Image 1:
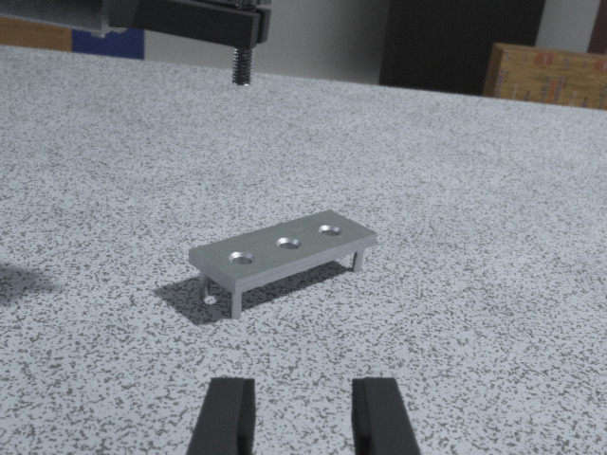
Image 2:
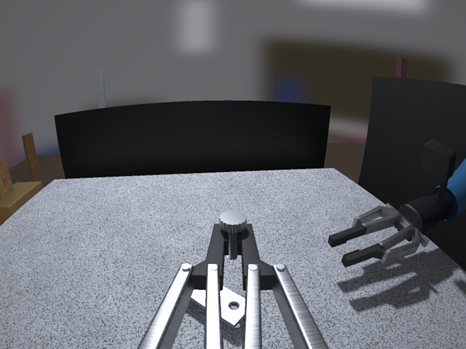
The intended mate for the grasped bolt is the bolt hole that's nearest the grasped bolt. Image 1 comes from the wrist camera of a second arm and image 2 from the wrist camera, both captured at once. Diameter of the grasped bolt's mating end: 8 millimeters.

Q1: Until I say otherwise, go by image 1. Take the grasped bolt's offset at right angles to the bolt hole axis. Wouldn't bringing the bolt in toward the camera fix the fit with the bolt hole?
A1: Yes

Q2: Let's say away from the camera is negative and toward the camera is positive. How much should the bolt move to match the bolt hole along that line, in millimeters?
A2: +3.4 mm

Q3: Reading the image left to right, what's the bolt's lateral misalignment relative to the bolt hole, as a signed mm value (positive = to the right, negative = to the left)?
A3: -5.0 mm

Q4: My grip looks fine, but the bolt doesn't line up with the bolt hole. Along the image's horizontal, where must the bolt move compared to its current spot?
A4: To the right of it.

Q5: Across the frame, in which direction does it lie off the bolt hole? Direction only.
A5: left
